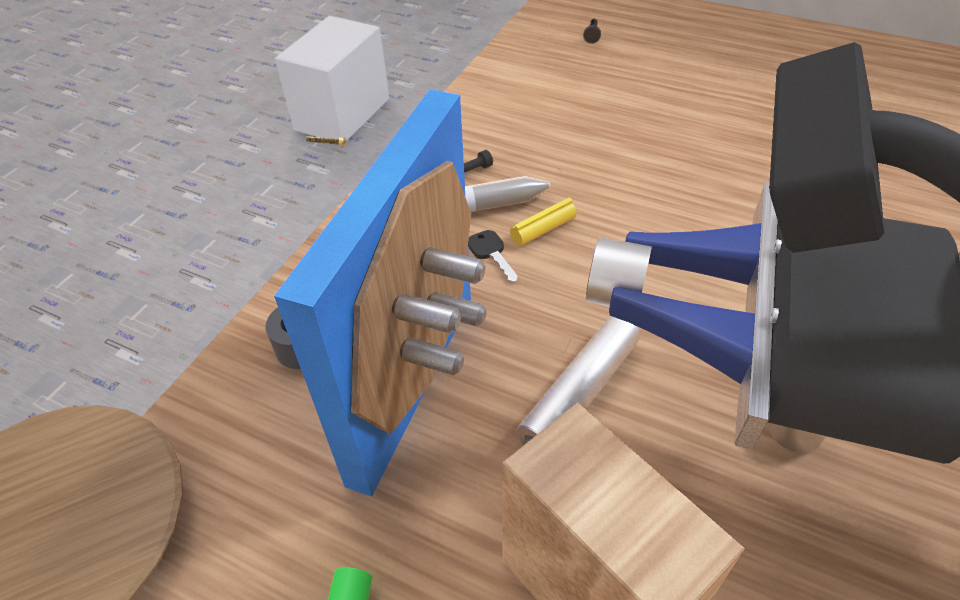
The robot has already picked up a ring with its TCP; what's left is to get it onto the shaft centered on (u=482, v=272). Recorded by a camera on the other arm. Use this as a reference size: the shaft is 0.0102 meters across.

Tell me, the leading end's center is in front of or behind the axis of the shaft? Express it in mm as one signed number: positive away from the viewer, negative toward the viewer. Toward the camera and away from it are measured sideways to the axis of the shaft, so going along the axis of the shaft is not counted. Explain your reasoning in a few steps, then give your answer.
Leading end at [592, 269], shaft at [482, 272]
Gap along the axis ≈ 43.0 mm
Pushed straight on, it lands at [486, 243]
Its miss has a component of 3.7 px toward the viewer
Scale that way ≈ 0.64 px/mm
Offset = 3.7 / 0.64 = 5.8 mm
Answer: -5.8
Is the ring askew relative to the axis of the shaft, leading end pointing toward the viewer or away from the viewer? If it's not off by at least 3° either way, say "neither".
neither
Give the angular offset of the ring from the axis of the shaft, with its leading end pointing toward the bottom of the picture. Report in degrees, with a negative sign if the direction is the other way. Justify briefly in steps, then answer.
Leading end at [592, 269]
10 mm back along its center line: [619, 274]
If it were straight, that would be at [618, 275]
The difference has a component of 1.0 px toward the top of the picture
At about 2.67 px/mm, that's 1.0 / 2.67 = 0.4 mm
Its rear end leans asin(0.4 / 10) = 2° that way, so its leading end points toward the bottom of the picture
Answer: +2
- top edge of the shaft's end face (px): [484, 265]
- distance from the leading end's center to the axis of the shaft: 13.0 mm
